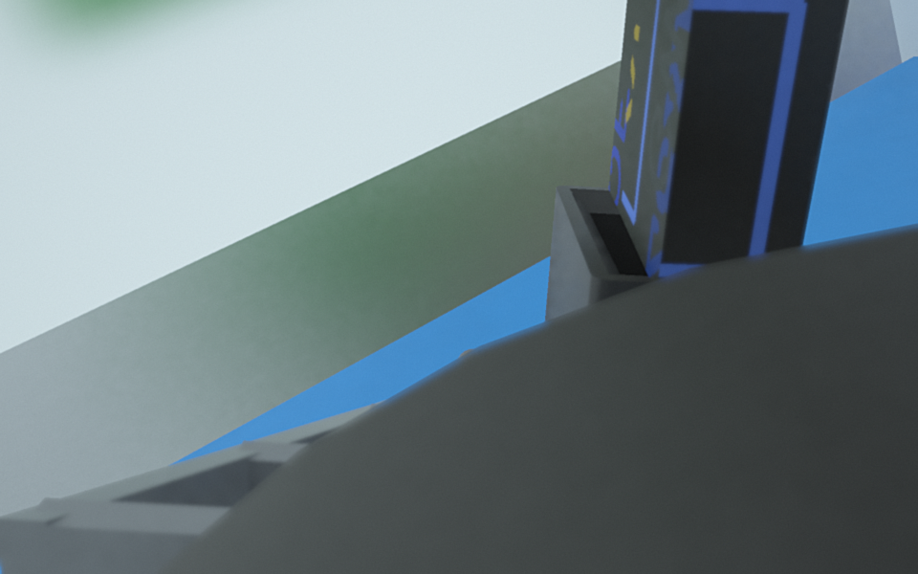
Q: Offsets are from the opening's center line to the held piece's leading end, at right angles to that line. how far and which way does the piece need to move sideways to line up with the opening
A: 2 mm left

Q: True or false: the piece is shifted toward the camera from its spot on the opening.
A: True

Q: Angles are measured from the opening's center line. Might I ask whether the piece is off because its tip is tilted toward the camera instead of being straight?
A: No

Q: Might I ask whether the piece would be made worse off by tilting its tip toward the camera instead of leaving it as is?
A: No
